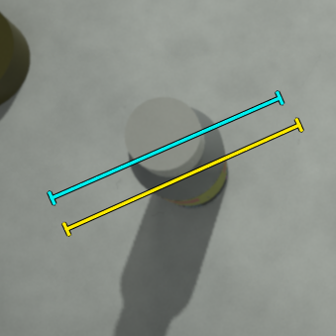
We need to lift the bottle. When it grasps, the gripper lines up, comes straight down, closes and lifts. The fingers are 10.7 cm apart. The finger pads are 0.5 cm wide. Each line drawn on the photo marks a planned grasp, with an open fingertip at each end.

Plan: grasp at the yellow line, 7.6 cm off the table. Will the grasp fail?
Yes
